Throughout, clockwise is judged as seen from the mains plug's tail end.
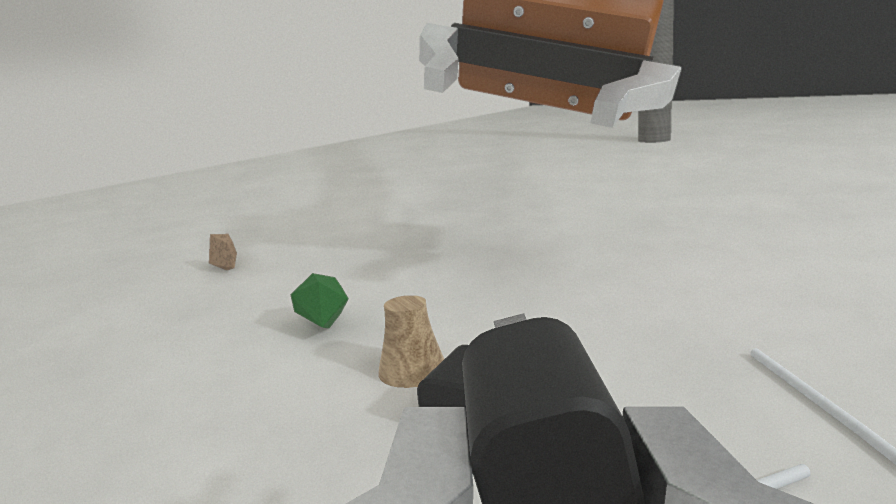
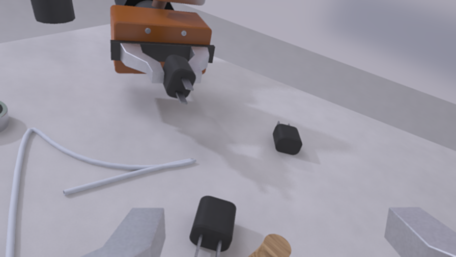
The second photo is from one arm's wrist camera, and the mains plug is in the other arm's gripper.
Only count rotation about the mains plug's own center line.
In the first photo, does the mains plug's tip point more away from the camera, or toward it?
Away
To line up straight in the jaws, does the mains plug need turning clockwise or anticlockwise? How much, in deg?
16° clockwise
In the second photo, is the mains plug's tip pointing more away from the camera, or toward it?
Toward
